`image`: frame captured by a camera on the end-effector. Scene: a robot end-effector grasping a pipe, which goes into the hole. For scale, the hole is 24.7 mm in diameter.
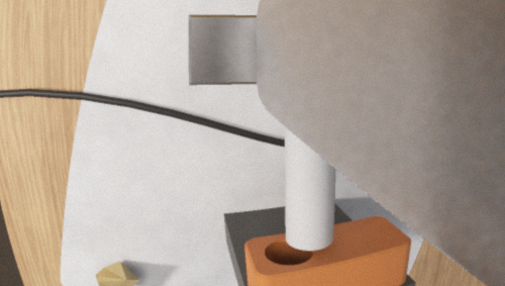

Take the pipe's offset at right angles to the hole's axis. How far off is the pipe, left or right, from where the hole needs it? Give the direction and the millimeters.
10 mm right
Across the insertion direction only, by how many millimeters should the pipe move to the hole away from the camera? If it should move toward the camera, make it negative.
-8 mm
